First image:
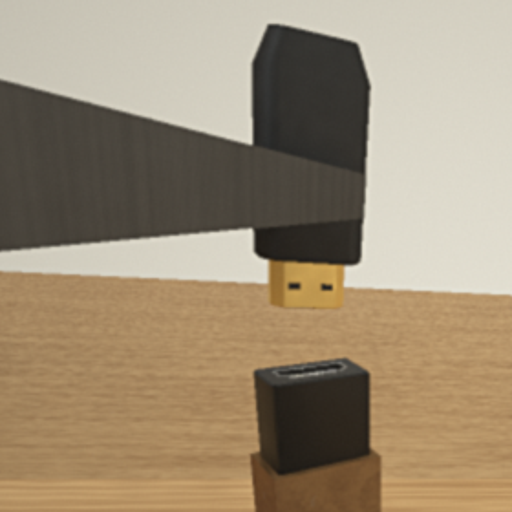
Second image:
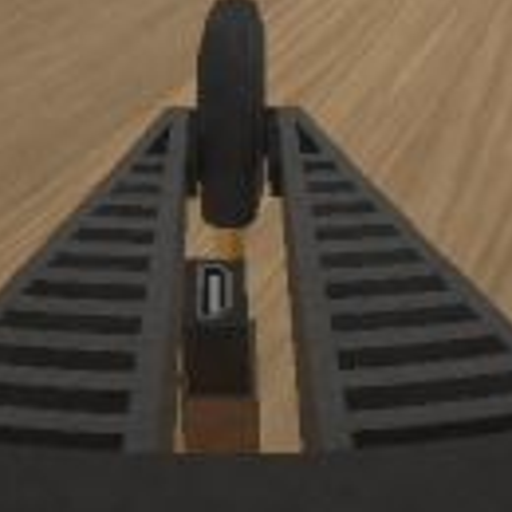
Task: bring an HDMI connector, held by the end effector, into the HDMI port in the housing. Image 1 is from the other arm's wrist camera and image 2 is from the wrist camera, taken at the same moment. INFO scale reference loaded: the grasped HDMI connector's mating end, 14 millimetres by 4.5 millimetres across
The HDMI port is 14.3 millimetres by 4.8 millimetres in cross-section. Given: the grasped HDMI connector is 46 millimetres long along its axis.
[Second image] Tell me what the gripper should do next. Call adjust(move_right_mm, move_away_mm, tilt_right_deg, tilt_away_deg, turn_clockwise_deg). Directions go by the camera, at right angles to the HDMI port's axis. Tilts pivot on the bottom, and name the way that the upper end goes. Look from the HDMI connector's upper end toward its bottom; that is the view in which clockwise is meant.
adjust(-4.2, 2.4, -1, -4, -9)
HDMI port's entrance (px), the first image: [312, 370]
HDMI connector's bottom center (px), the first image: [307, 306]
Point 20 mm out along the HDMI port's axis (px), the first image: [308, 275]
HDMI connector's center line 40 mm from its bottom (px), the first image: [312, 77]
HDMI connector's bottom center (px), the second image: [234, 239]
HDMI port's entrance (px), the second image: [214, 290]
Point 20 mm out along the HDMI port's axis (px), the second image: [209, 212]
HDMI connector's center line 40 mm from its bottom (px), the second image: [232, 47]
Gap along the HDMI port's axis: 14.9 mm
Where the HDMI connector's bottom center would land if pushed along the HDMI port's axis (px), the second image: [237, 297]
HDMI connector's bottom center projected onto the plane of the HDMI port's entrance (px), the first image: [310, 377]
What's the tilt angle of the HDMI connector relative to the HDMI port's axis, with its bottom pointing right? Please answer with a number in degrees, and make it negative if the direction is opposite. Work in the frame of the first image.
-4
